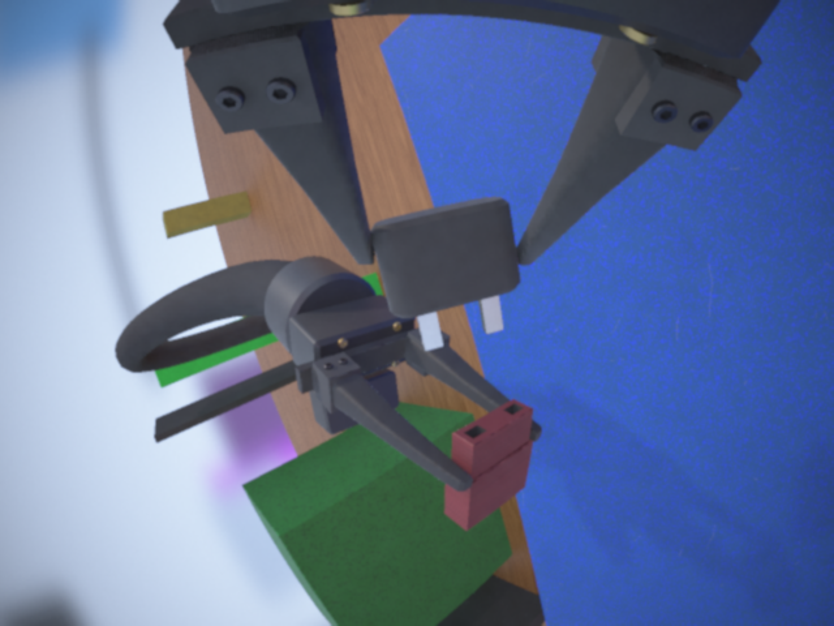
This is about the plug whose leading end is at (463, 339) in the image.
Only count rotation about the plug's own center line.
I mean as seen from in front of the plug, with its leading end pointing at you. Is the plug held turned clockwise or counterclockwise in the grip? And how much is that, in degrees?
Clockwise, 9°
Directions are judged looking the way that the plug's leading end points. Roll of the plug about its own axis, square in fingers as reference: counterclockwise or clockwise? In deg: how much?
Counterclockwise, 9°
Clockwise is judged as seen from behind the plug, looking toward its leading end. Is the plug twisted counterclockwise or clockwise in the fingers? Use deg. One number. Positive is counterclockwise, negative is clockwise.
9
